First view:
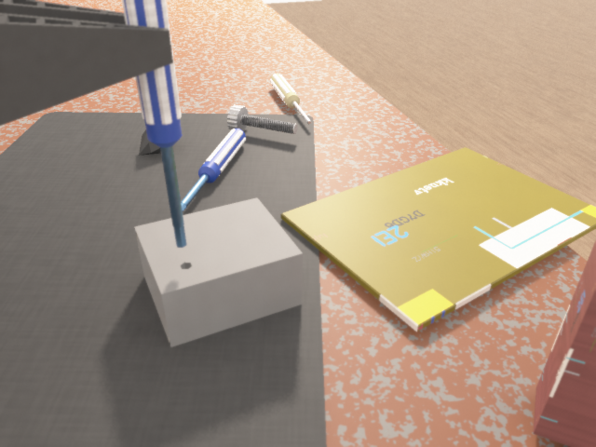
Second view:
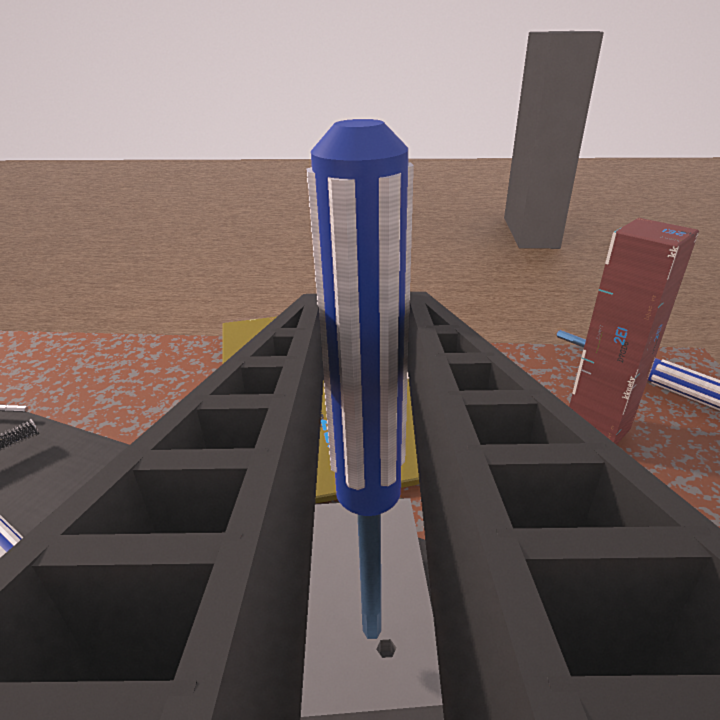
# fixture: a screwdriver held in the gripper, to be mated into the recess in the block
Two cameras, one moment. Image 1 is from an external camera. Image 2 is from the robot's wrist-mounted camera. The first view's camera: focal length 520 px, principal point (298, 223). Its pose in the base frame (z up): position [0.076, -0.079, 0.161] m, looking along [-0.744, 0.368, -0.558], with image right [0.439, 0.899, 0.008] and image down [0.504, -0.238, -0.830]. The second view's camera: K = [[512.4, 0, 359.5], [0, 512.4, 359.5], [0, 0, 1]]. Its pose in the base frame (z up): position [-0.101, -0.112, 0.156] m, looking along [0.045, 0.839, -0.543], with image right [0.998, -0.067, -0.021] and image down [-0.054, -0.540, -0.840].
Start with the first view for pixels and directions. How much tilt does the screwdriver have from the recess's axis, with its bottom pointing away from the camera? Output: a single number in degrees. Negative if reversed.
0
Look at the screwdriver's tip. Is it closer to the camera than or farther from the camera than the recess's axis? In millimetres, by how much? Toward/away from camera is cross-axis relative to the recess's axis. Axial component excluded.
3.4 mm farther
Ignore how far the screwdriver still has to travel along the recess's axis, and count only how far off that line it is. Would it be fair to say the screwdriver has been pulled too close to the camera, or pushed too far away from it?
pushed
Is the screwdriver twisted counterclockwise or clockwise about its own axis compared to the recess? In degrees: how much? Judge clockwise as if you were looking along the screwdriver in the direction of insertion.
4 degrees clockwise
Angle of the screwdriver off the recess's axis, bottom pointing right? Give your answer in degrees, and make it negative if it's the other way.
0
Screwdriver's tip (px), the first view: (181, 245)
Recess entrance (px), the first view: (186, 265)
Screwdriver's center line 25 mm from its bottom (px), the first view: (173, 191)
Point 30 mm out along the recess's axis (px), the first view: (177, 202)
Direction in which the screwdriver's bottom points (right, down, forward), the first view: [0.00, 0.83, 0.56]
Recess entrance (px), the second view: (386, 648)
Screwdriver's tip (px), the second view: (372, 631)
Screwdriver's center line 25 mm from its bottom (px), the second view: (370, 565)
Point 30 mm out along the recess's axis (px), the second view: (387, 572)
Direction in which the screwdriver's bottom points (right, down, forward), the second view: [0.03, 0.84, 0.55]
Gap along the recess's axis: 8.1 mm
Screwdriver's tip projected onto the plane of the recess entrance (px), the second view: (372, 649)
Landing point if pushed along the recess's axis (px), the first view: (183, 261)
